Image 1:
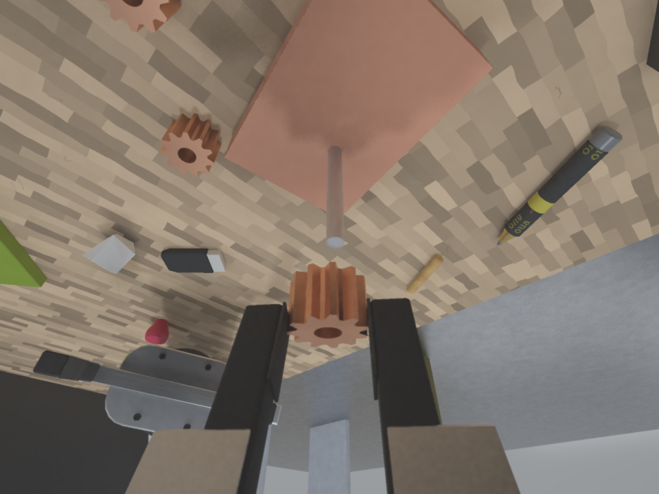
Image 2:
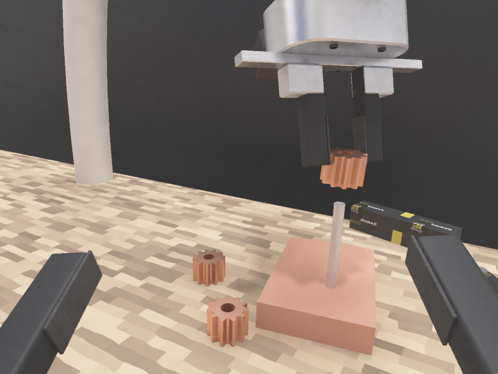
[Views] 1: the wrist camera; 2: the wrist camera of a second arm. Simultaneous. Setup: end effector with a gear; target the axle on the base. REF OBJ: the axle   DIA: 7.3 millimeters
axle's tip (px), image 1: [335, 243]
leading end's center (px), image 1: [328, 282]
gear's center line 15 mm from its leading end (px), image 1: [328, 320]
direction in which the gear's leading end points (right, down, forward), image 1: [0.00, -0.80, 0.61]
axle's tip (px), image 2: [339, 203]
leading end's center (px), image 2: [341, 181]
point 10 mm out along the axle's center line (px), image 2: [341, 189]
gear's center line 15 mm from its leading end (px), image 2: [344, 159]
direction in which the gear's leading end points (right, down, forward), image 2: [-0.05, 0.93, 0.36]
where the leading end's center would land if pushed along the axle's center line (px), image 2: [338, 205]
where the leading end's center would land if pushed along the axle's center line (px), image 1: [328, 248]
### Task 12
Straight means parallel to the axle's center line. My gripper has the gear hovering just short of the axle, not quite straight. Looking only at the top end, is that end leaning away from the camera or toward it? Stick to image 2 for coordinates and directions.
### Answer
Toward the camera.
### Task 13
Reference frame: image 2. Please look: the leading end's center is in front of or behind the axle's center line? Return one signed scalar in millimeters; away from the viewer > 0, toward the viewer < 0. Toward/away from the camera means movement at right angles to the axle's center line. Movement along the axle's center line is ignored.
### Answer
-4
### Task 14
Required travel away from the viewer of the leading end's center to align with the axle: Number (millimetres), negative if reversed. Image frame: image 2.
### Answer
4
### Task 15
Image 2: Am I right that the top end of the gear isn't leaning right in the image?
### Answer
No
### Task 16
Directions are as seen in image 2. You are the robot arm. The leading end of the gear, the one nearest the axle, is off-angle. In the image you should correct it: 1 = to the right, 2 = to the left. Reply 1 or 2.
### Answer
1
